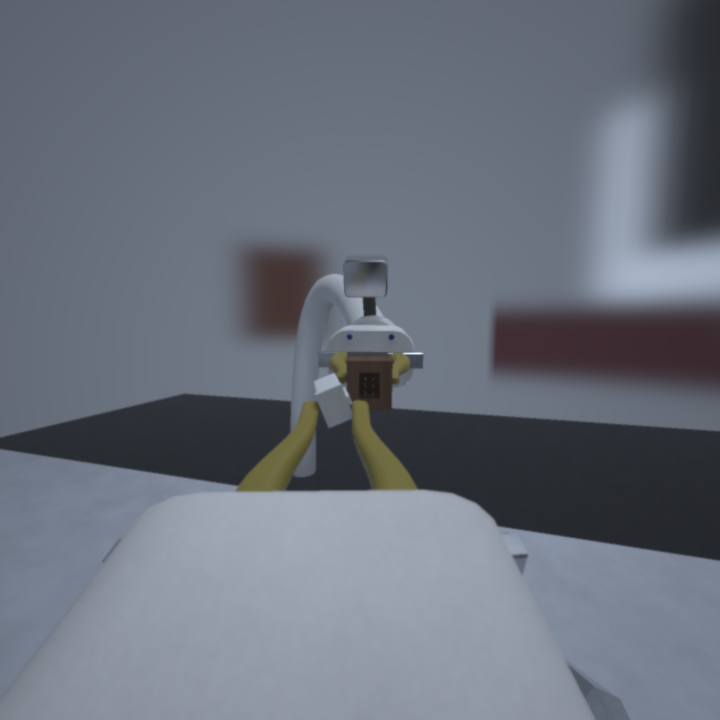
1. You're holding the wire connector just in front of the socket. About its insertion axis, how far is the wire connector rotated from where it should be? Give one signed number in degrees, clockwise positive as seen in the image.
-20°
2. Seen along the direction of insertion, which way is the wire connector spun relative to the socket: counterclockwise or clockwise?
It's spun counterclockwise.
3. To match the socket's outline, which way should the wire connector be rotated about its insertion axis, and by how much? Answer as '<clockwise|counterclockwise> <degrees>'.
clockwise 20
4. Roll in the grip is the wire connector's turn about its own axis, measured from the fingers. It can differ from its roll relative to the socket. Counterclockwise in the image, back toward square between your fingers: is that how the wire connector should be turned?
No
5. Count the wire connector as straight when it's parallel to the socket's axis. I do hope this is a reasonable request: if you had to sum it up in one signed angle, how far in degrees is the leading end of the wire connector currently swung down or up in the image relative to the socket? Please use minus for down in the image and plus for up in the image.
+3°
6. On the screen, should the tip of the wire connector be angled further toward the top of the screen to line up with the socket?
No
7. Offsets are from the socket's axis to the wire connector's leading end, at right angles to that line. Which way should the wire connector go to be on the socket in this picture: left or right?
right
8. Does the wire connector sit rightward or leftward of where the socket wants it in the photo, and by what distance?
Leftward, 20.1 mm
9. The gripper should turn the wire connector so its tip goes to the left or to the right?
So the tip goes to the right.
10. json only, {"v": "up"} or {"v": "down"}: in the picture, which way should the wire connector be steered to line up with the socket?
{"v": "down"}
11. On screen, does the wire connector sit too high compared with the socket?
Yes
